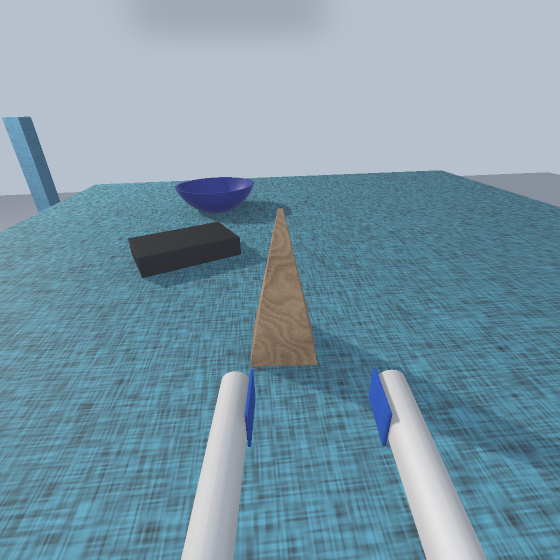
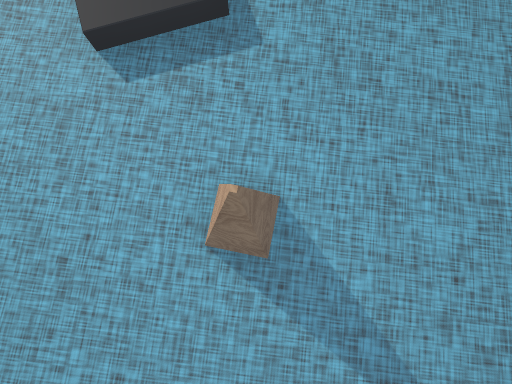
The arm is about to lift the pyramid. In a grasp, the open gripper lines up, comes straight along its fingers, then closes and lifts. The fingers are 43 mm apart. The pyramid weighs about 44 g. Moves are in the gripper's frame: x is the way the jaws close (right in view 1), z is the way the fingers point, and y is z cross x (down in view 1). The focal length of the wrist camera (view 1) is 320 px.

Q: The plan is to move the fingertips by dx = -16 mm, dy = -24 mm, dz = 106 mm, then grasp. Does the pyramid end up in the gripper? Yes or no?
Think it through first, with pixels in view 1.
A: Open fingertips: [240, 228] and [308, 227]
Their height above the table: 85 mm
Way in: clear.
The fingers overlap it by 15 mm from their tips.
Width at the pads: 12 mm
Once gripped, the pads press on it about 10° from head-on.
Weight: about 44 g
Center of mass: [282, 313]
The pads can hold that.
Answer: Yes

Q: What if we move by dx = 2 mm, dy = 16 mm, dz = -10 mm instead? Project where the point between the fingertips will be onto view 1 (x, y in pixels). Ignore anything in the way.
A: [319, 435]

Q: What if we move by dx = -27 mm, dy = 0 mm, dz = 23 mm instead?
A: [246, 343]

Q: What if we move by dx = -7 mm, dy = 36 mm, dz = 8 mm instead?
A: [294, 427]

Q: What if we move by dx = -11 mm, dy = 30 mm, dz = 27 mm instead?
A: [283, 387]
